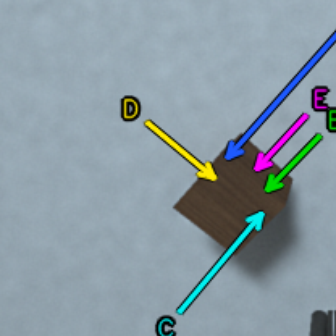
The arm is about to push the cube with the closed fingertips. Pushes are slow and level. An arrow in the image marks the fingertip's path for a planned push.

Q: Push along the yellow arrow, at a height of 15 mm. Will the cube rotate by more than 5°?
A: No
